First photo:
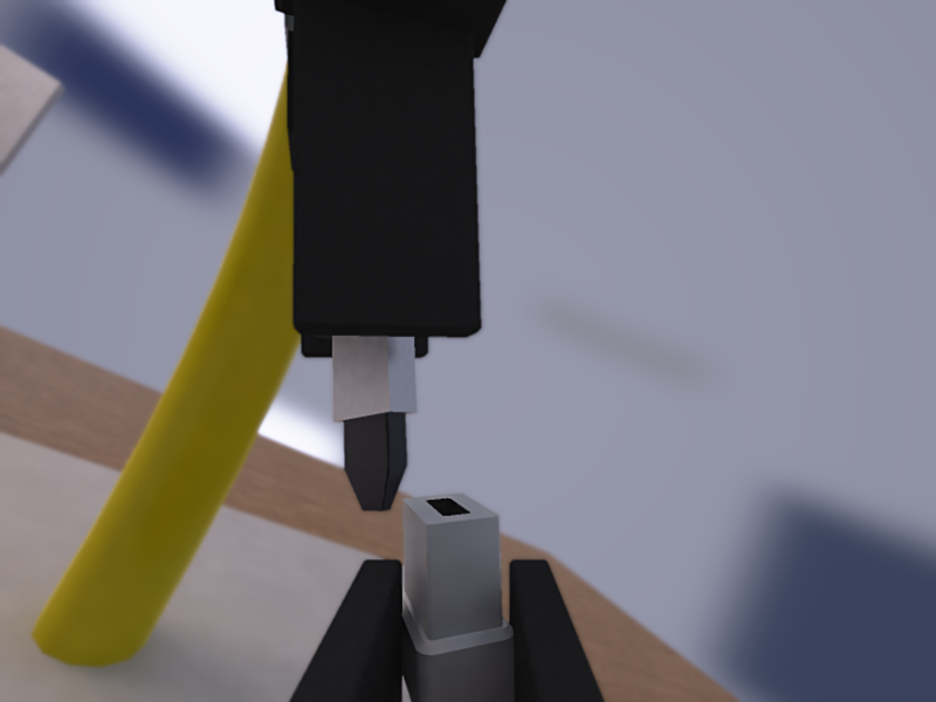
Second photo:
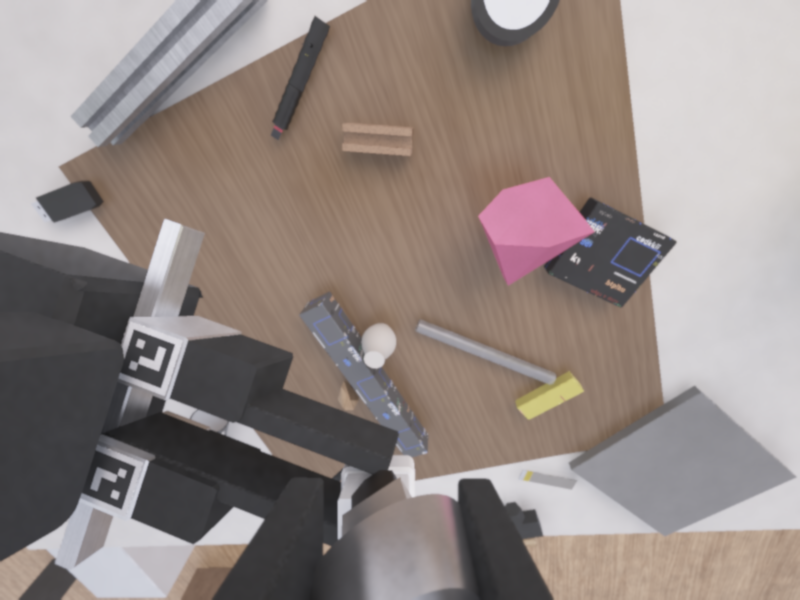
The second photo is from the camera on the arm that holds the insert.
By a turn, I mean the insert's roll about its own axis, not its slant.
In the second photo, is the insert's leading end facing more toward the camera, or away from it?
Away
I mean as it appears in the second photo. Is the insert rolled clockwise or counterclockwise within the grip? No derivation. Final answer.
Counterclockwise
